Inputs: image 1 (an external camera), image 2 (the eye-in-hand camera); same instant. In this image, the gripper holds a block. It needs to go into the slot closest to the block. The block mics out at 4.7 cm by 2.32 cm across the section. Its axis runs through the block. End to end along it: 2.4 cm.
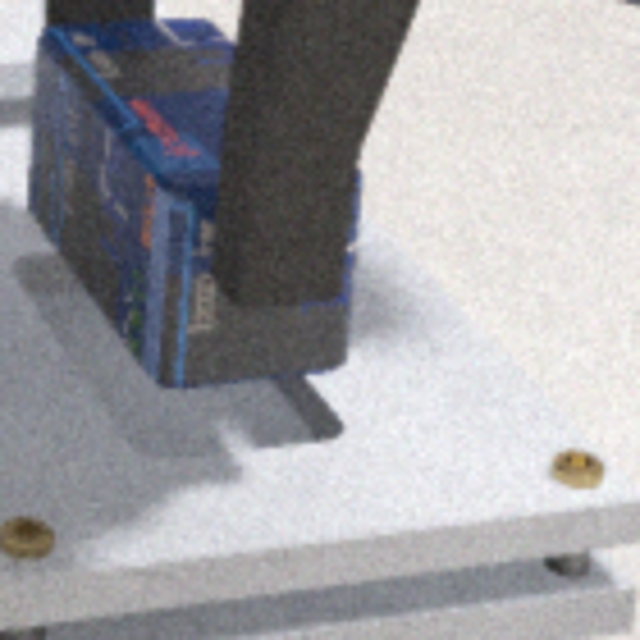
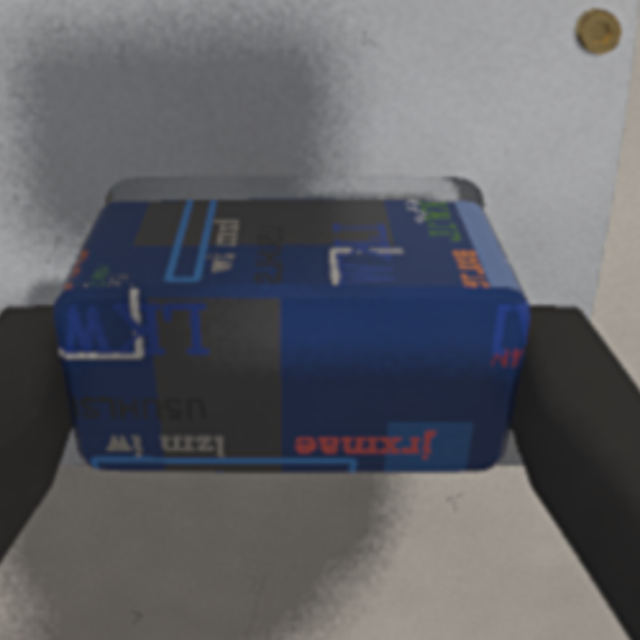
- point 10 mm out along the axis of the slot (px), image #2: (295, 300)
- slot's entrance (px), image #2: (295, 263)
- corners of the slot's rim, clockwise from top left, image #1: (2, 257), (192, 239), (356, 438), (141, 463)
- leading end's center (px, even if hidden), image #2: (292, 282)
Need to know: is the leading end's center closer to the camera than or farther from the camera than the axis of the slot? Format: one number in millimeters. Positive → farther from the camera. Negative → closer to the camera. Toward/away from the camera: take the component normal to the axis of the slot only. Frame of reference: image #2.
-1
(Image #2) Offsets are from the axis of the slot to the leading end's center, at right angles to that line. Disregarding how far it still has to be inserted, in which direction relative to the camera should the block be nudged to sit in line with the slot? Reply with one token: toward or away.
away
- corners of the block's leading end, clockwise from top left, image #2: (103, 206), (480, 206), (463, 356), (121, 355)
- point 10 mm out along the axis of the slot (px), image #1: (174, 263)
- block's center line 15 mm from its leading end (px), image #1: (187, 165)
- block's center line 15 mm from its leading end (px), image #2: (291, 346)
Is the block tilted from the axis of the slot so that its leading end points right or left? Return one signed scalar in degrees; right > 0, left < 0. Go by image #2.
0
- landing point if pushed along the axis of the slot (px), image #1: (174, 340)
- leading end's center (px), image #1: (178, 285)
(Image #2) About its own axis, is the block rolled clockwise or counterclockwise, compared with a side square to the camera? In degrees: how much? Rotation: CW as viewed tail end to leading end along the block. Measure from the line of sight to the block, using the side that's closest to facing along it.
0°
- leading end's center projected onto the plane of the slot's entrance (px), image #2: (292, 258)
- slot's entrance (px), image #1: (169, 342)
